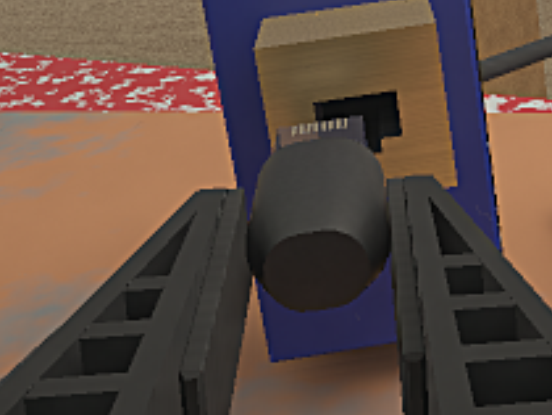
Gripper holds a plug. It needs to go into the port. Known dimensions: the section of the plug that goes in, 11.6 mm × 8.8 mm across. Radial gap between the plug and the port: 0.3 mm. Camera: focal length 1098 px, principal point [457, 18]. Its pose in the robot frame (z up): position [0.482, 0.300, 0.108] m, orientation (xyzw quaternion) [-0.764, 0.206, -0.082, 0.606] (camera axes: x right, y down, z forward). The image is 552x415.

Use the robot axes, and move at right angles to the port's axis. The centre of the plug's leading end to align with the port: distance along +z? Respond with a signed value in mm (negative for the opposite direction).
-0.2
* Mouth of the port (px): [358, 119]
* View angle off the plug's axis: 20.4°
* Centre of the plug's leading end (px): [323, 143]
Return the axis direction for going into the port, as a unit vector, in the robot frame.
[0.32, 0.95, 0.00]
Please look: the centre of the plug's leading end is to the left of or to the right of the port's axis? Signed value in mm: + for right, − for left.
-4.8
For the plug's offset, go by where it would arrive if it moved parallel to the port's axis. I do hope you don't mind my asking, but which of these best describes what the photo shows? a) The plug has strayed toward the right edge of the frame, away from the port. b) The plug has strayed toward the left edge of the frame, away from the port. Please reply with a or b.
b
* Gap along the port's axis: 8.5 mm
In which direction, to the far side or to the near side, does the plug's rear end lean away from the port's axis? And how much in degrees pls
0.0°
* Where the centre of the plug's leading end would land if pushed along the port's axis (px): [325, 123]
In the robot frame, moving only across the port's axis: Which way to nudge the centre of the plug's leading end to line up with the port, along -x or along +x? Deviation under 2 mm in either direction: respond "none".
+x
